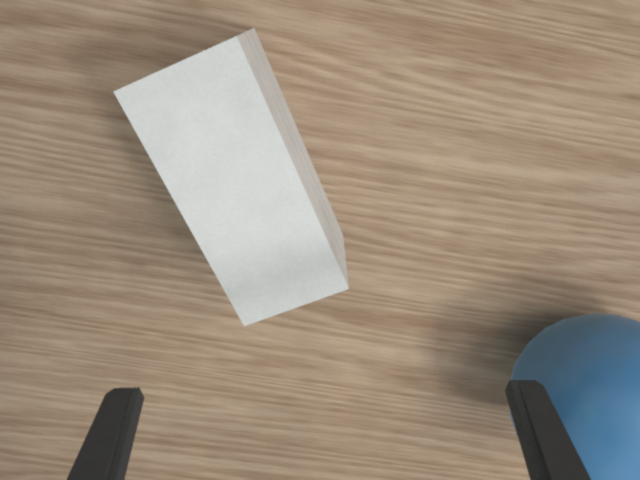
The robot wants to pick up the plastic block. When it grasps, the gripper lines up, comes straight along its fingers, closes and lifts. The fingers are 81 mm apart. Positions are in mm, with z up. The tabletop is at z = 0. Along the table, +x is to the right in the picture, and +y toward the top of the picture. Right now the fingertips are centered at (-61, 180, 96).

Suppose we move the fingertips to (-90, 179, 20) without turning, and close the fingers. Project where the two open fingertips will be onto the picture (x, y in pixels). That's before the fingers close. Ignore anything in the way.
(125, 248) and (354, 243)

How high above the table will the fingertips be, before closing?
20 mm

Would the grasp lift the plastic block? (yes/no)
yes

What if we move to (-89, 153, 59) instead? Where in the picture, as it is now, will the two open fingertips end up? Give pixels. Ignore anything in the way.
(100, 378) and (363, 373)

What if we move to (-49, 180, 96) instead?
(198, 391) and (561, 384)

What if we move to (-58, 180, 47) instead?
(202, 282) and (465, 277)

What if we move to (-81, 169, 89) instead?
(76, 406) and (409, 399)

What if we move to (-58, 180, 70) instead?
(184, 326) and (488, 320)

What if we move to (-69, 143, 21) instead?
(194, 334) and (407, 330)
